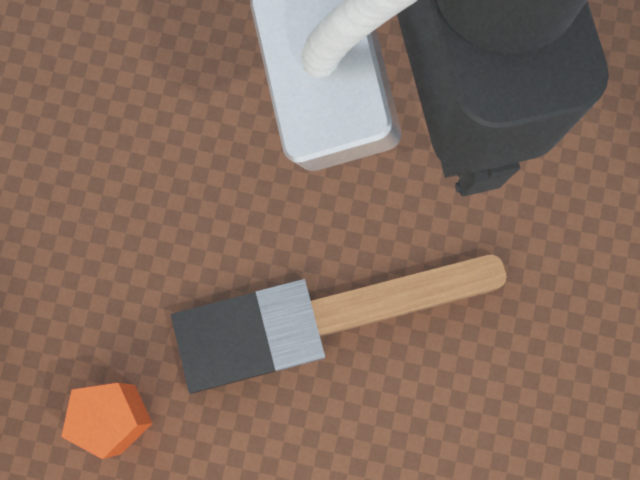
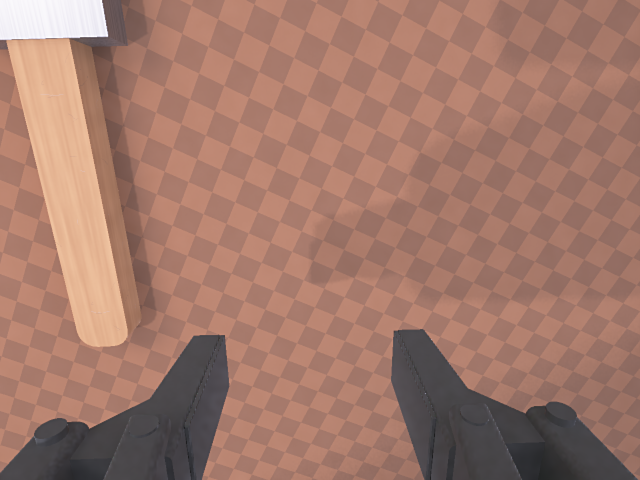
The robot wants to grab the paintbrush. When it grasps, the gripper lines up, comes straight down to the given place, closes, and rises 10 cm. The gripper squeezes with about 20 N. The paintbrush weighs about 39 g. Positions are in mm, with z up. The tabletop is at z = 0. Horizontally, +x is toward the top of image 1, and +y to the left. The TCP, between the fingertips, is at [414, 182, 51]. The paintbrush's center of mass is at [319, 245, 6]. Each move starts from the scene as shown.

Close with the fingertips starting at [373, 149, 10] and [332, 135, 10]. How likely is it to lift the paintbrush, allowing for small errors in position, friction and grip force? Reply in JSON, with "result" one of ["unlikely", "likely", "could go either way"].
{"result": "unlikely"}

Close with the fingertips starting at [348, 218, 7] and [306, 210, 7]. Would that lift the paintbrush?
Yes

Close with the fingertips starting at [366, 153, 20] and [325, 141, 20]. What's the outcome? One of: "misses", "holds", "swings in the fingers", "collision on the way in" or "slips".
misses

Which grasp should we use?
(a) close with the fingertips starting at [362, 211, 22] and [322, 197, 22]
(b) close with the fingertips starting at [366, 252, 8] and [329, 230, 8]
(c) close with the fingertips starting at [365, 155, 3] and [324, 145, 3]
(c)

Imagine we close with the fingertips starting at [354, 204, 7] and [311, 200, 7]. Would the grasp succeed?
Yes.

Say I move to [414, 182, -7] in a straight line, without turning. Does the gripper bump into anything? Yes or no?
Yes
